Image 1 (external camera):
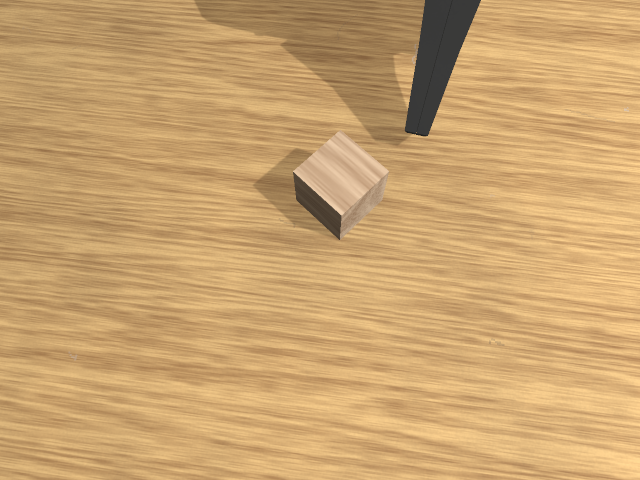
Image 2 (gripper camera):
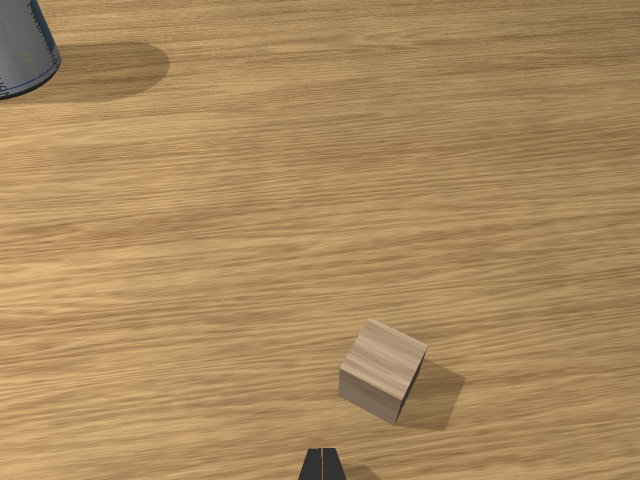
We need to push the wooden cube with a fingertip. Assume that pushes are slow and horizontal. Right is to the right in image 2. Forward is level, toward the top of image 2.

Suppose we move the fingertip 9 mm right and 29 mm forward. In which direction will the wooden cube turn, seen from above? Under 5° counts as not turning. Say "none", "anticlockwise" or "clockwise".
clockwise
